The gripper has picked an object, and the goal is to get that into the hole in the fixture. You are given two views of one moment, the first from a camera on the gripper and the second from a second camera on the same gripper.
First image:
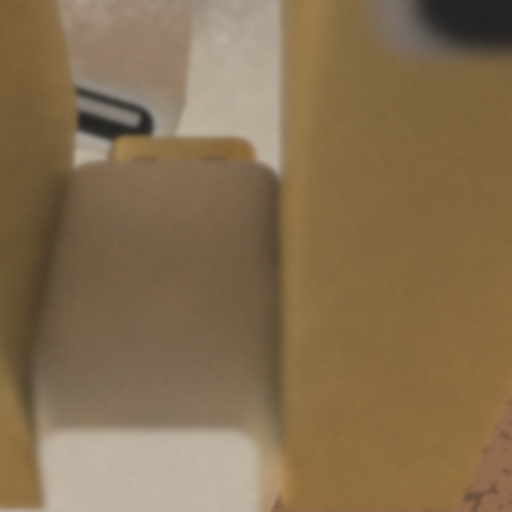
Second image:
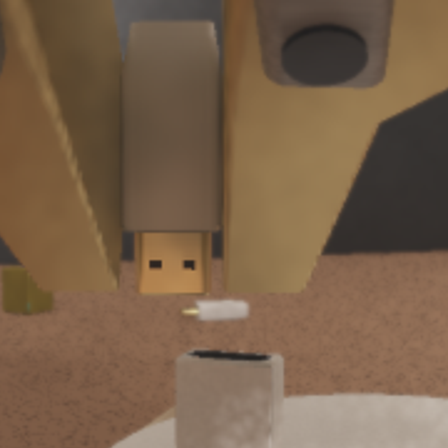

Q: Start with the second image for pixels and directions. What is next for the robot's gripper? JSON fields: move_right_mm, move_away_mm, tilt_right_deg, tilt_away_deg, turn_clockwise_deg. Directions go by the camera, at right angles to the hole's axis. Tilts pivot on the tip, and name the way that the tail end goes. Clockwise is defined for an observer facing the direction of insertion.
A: {"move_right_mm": 6.2, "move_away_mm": 0.6, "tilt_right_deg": 0, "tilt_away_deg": 0, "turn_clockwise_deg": 19}
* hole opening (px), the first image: (83, 110)
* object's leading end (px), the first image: (182, 154)
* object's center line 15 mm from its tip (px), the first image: (168, 302)
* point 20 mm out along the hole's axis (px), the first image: (45, 292)
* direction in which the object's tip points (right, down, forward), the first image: [0.00, -0.61, 0.79]
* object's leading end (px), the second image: (173, 294)
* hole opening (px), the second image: (229, 355)
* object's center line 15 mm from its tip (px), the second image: (172, 155)
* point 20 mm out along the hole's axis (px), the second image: (230, 174)
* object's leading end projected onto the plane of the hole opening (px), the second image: (173, 357)
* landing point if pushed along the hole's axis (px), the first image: (187, 98)
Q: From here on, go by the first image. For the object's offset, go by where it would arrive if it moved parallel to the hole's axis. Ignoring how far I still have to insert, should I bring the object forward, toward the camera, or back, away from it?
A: I should bring it back.
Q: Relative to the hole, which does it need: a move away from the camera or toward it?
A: away
